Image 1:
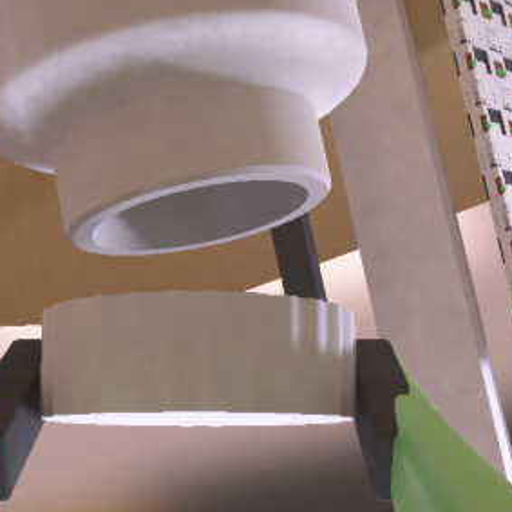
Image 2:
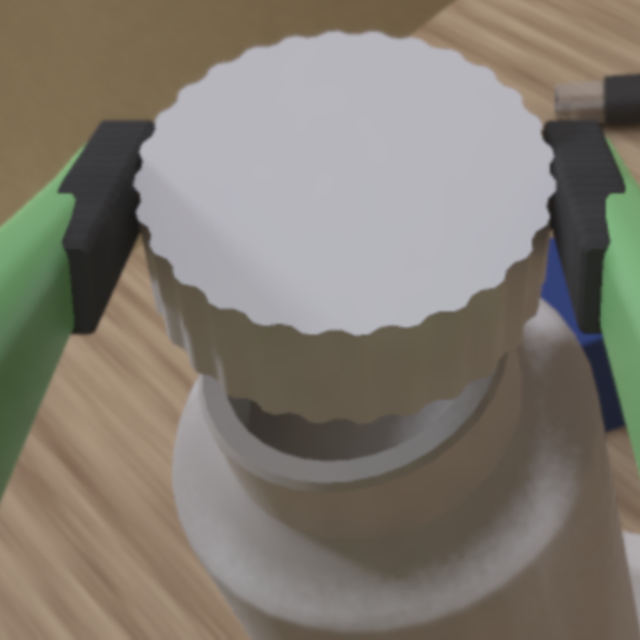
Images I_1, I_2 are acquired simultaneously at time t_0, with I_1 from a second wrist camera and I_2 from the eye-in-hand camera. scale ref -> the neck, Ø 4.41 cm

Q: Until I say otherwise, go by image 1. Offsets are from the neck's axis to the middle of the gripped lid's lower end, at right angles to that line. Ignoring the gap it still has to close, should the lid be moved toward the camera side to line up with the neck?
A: Yes
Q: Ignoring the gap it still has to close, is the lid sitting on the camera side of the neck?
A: No
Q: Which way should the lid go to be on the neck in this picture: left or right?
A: right
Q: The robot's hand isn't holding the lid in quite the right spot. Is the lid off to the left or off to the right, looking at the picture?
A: It's off to the left.
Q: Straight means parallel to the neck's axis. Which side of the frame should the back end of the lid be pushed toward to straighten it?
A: Right
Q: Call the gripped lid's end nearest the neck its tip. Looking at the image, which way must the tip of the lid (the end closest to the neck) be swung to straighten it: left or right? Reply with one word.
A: left
